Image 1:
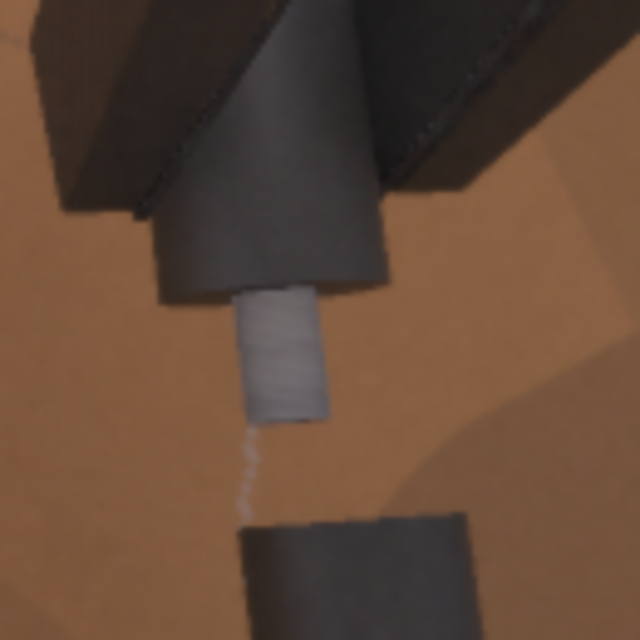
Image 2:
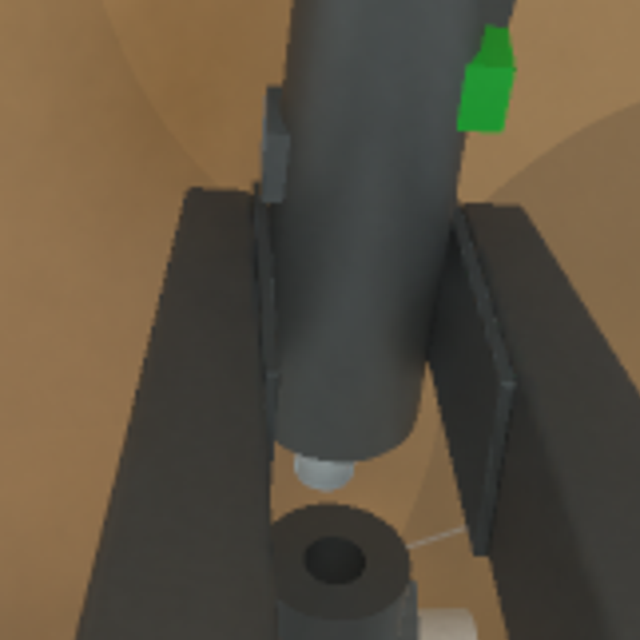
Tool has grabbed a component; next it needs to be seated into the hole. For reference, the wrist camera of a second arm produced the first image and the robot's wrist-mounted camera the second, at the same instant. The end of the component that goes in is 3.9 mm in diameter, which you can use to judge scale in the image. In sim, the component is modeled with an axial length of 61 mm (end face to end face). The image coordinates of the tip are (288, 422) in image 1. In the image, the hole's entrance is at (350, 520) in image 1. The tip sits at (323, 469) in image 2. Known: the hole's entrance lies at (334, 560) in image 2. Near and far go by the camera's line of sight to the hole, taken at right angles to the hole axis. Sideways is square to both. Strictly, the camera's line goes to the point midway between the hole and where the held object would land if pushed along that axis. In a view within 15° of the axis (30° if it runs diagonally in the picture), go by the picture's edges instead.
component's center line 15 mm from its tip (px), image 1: (253, 121)
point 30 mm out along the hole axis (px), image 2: (384, 204)
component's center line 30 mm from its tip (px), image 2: (378, 83)
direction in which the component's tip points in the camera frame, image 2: [-0.08, 0.67, 0.73]
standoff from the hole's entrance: 5.0 mm
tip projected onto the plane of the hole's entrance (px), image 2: (317, 519)
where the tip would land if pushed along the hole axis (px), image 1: (301, 523)
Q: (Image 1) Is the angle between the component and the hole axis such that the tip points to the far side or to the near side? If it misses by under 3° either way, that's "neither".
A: neither
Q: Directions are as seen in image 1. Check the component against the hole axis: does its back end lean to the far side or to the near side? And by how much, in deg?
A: far side, 1°
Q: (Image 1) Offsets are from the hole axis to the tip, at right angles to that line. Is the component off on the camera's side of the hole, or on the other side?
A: the other side
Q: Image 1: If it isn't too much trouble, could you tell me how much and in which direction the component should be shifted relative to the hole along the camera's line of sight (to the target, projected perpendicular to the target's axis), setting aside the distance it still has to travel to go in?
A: 3.0 mm toward the camera
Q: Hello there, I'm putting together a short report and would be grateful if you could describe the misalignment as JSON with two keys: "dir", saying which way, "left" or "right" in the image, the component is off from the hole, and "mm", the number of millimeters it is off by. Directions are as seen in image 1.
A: {"dir": "left", "mm": 2.2}
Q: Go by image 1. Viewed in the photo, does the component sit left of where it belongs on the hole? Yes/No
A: Yes
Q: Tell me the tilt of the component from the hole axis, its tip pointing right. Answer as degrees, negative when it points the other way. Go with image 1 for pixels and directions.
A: -1
